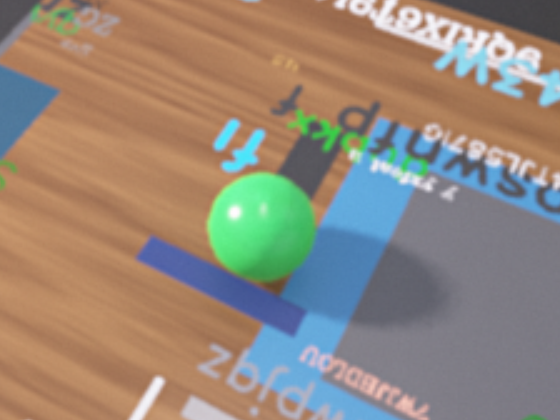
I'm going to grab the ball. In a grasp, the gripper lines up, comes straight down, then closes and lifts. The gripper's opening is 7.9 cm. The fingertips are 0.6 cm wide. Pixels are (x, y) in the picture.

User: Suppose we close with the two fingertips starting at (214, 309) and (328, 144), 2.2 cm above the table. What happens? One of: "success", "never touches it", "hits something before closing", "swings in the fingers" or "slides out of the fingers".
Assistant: success
